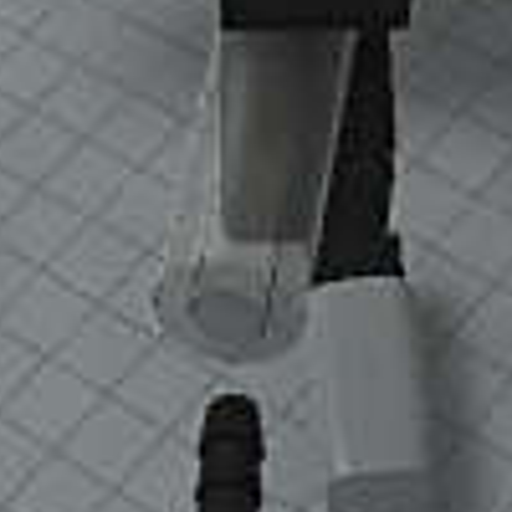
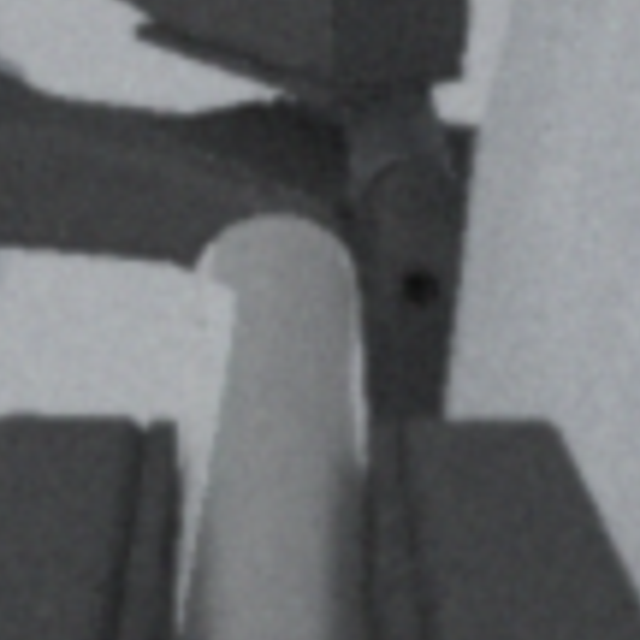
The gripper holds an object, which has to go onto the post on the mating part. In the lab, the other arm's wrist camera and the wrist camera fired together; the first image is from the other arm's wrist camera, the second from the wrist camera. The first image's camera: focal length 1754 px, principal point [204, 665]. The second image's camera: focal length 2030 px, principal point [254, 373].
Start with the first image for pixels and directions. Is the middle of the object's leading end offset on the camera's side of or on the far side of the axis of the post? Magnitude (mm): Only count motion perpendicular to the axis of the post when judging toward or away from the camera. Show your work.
The first image: leading end at [228, 316], post at [233, 411]
The second image: leading end at [275, 285], post at [420, 287]
Let g be the gap along the axis, d the offset away from the first image's camera, and s the offset to the right in the first image
s ≈ -0.7 mm
In the first image it looks 6.8 mm out along the axis: 0.78 g - 0.63 d = 6.8
In the second image it looks -9.6 mm across the axis (right is positive): 0.99 d - 0.15 s = -9.6
Solving: g = 0.8 mm, d = -9.8 mm
Answer: Camera's side, 9.8 mm
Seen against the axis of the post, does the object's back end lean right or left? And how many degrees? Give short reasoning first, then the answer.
Leading end at [228, 316]
20 mm back along its center line: [268, 122]
If it were straight, that would be at [238, 121]
The difference has a component of 29.8 px right
At about 12.82 px/mm, that's 29.8 / 12.82 = 2.3 mm
Its back end leans asin(2.3 / 20) = 7° that way, so its leading end points left
Answer: Right, 7°
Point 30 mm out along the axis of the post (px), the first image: [246, 135]
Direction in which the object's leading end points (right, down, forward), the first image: [-0.16, 0.85, -0.49]
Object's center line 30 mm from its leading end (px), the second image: [271, 548]
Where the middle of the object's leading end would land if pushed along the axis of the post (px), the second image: [275, 281]
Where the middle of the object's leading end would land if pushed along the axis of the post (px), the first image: [227, 324]
